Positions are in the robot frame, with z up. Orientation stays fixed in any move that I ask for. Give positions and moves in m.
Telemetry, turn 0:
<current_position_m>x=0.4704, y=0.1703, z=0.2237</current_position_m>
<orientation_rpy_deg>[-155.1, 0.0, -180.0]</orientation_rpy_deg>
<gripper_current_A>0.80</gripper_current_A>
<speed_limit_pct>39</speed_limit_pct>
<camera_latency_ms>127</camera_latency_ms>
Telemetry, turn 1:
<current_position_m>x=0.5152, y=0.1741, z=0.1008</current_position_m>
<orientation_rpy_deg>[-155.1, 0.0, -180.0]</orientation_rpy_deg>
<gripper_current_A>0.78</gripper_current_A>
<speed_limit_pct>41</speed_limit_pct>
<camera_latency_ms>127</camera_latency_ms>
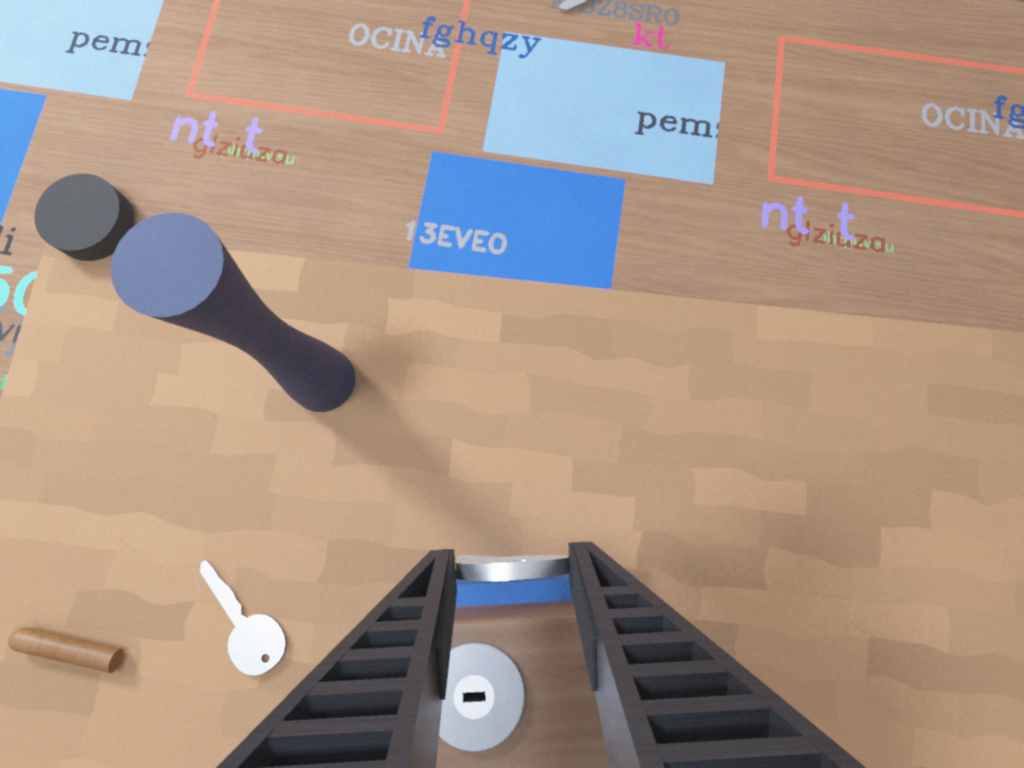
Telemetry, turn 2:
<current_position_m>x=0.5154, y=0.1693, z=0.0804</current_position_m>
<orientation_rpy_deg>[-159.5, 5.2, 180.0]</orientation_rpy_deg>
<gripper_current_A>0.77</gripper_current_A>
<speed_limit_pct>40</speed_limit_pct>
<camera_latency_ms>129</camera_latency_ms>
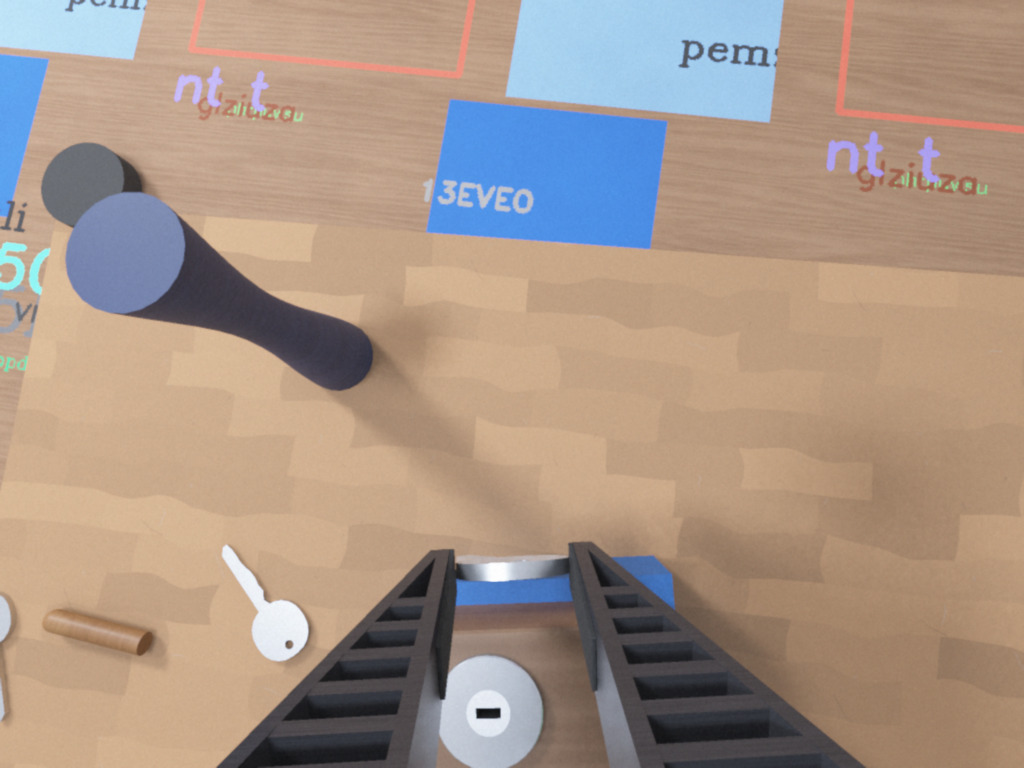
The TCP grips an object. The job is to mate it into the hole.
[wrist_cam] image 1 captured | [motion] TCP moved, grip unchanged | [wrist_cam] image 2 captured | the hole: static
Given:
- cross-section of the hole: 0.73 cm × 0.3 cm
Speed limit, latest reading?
40%
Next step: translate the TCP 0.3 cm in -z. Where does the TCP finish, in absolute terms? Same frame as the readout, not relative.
x=0.5154, y=0.1693, z=0.0774
